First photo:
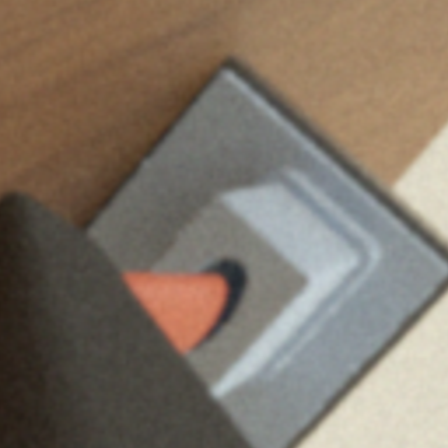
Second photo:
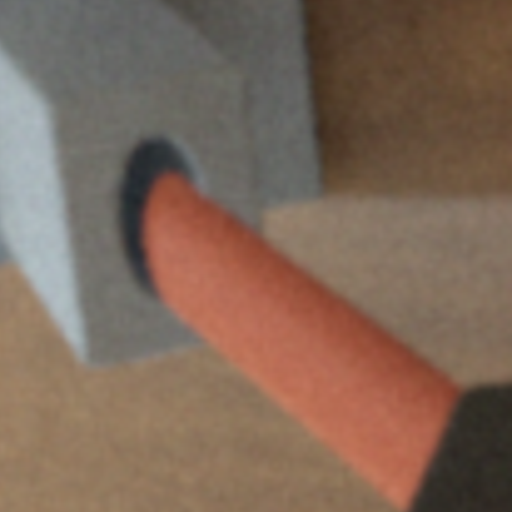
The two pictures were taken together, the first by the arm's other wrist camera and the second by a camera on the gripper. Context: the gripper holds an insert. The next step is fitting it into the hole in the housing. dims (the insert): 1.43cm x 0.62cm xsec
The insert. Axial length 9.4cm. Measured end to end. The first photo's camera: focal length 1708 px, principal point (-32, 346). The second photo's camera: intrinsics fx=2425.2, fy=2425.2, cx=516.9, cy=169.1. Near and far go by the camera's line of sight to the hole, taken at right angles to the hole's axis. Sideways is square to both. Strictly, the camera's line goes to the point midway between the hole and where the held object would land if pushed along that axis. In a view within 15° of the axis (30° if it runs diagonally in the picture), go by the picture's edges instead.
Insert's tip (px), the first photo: (189, 317)
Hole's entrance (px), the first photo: (202, 305)
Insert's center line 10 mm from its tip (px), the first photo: (165, 318)
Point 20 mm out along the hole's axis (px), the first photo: (165, 321)
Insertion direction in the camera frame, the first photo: [0.37, -0.13, 0.92]
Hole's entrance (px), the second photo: (164, 219)
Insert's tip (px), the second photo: (181, 246)
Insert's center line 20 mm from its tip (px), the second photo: (270, 318)
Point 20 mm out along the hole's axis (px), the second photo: (222, 287)
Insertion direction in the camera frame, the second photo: [-0.38, -0.28, 0.88]
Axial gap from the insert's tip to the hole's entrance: 9 mm
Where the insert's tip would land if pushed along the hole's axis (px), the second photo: (156, 218)
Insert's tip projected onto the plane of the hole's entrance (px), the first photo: (204, 310)

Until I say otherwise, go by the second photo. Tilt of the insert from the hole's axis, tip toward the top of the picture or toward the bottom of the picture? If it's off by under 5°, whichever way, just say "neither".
neither

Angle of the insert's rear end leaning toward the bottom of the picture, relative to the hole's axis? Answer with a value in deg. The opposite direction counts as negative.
1.0

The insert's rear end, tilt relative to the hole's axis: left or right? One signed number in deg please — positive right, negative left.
6.9

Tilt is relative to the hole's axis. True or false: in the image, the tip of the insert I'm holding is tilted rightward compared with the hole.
False

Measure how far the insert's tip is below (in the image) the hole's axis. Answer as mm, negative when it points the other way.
0

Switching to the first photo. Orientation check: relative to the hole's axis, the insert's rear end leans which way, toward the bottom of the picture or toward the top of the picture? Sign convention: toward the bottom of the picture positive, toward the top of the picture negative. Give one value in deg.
-6.8

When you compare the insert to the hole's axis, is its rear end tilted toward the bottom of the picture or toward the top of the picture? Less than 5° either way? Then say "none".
Up
